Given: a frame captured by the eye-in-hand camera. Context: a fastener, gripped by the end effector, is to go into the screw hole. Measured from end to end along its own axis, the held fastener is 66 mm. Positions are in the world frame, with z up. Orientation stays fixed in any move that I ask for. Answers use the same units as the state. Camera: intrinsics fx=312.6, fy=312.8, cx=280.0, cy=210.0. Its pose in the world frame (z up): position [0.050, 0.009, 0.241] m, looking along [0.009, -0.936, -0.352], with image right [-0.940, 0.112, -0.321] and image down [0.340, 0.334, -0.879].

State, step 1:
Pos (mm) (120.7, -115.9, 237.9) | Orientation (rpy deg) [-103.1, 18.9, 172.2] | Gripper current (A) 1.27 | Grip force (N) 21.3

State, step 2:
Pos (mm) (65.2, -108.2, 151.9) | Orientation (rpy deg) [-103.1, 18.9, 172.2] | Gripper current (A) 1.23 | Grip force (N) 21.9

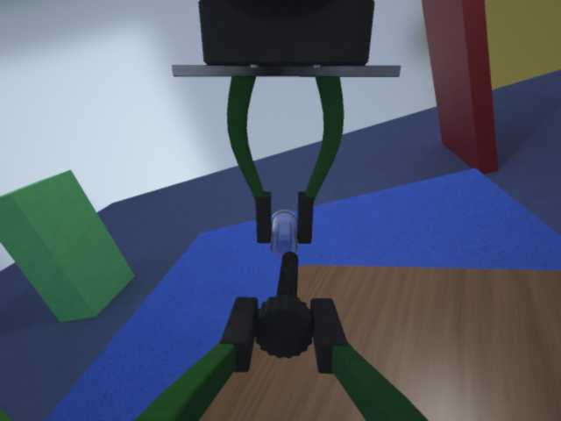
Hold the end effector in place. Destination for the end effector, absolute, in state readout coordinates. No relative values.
(65.2, -108.2, 151.9)
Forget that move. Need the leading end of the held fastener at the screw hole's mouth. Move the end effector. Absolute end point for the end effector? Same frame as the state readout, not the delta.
(67.2, -133.1, 147.7)
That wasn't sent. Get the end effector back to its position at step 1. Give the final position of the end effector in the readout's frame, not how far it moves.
(120.7, -115.9, 237.9)
